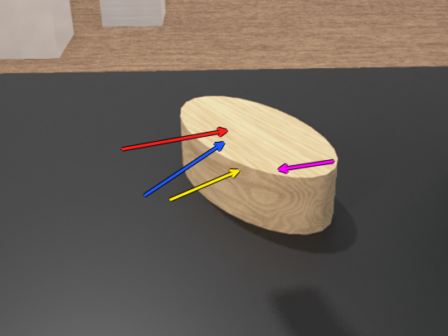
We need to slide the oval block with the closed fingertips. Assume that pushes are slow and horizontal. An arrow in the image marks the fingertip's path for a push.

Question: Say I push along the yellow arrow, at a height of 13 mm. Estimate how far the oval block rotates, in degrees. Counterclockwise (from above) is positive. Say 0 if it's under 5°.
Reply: 0
